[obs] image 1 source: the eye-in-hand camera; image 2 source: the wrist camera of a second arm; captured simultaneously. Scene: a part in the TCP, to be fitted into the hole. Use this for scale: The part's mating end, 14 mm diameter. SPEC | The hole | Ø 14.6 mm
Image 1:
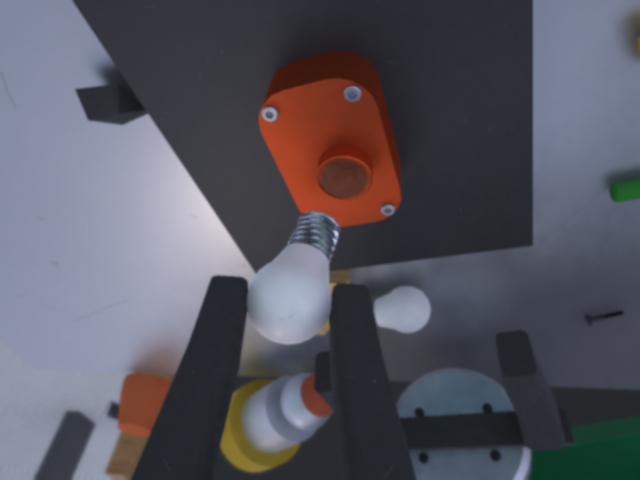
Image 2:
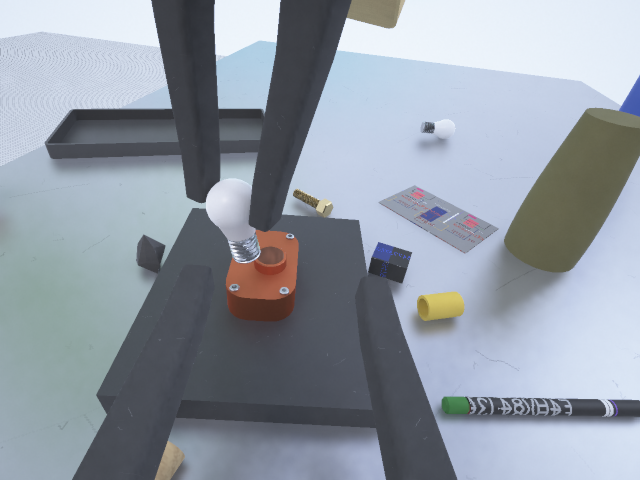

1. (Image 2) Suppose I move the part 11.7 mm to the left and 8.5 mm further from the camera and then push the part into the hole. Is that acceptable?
Not yet. That move goes the wrong way. Swing the part's rear end 10° to the right and 3° nearer to the camera, pivoting on its leading end. Move the part 11.7 mm to the right and 8.5 mm further from the camera. Then guide it straight in.
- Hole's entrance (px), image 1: (344, 179)
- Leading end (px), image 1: (319, 225)
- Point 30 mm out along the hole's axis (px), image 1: (336, 254)
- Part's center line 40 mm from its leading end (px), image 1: (275, 334)
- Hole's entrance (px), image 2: (270, 255)
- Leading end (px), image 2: (247, 255)
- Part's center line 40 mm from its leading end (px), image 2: (227, 183)
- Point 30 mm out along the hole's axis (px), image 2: (270, 207)
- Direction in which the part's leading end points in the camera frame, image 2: [0.11, 0.80, 0.59]
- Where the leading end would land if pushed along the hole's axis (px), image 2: (247, 266)
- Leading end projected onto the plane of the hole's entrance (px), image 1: (322, 208)

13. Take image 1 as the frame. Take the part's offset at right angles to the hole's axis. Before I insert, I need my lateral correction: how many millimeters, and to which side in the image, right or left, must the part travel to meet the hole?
5.7 mm, right

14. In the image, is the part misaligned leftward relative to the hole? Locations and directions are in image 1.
Yes
